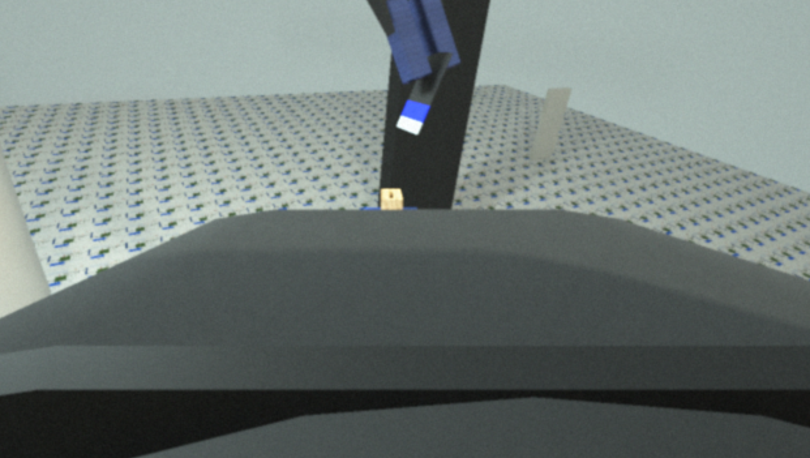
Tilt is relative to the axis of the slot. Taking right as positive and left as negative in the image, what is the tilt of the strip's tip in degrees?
-23°

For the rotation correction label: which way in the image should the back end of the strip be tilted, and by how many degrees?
Left, 23°

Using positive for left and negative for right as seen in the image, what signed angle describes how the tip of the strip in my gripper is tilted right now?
23°

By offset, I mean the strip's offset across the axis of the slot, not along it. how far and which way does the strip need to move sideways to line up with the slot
5.4 mm left

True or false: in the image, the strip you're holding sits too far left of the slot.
False
